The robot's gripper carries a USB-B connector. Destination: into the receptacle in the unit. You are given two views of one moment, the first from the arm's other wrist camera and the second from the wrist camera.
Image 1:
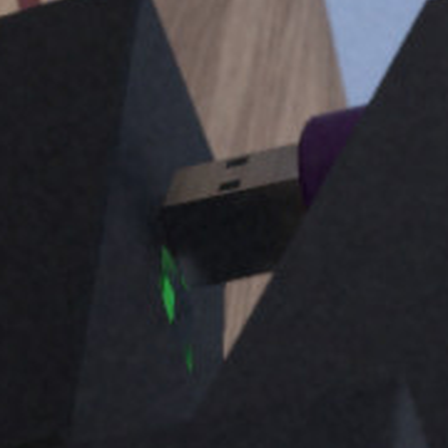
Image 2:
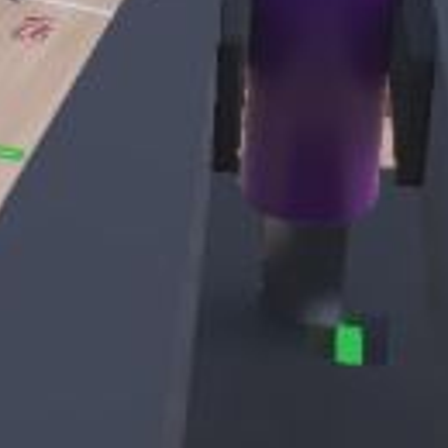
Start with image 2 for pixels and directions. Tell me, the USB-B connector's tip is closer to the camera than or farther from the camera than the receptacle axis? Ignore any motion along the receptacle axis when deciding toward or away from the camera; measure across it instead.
farther

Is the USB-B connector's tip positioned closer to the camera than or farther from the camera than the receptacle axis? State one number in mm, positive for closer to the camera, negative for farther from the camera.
-3.2

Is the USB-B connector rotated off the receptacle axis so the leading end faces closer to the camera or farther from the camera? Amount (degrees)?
10.0° farther

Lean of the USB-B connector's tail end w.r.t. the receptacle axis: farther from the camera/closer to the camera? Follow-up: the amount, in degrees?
10.0° closer
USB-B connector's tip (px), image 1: (181, 225)
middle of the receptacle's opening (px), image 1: (177, 303)
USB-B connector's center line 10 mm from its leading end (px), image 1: (298, 199)
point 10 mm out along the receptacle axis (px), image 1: (297, 264)
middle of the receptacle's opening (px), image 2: (350, 337)
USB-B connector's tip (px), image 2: (299, 295)
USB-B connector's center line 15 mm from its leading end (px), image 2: (310, 159)
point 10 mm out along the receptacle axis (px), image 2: (357, 235)
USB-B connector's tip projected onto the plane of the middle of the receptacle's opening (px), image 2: (298, 313)
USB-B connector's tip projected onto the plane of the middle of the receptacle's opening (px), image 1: (160, 232)

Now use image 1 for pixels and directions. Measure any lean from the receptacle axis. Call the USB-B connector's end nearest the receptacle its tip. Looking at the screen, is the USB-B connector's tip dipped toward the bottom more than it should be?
No

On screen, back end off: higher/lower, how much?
Lower, 5.3°
